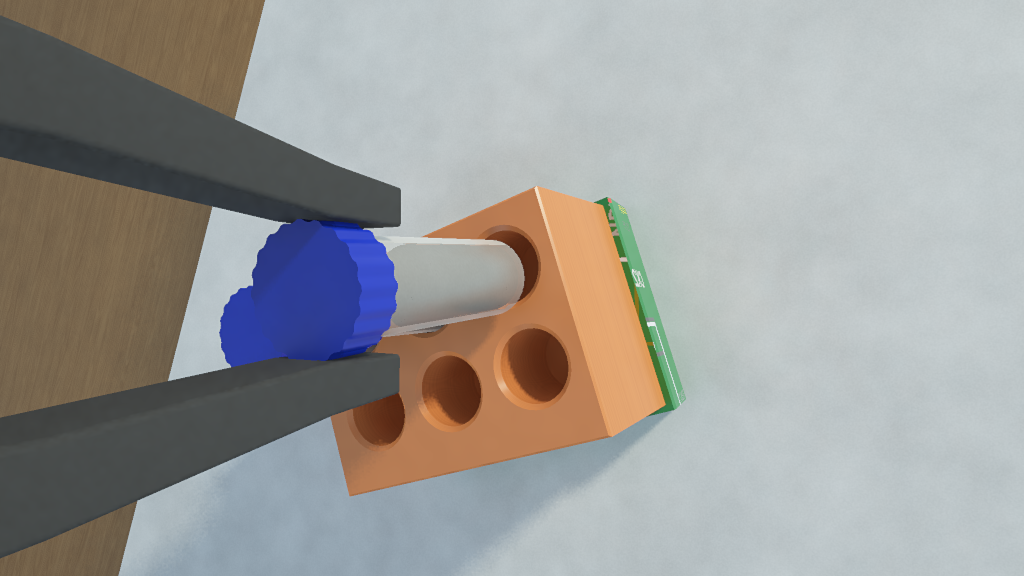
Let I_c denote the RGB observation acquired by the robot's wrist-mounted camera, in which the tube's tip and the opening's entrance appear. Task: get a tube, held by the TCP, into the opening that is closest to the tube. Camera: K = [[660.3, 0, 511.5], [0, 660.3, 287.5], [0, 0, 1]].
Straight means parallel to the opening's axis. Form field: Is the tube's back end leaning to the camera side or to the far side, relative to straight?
The back end leans 2° to the camera side.
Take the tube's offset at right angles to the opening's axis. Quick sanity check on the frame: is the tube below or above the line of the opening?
Below
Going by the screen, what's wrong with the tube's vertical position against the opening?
It's low
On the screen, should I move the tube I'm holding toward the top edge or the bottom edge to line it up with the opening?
top
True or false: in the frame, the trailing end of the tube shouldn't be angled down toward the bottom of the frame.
True
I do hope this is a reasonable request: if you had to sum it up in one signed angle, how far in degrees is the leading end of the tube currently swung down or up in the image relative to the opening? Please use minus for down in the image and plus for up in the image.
+2°
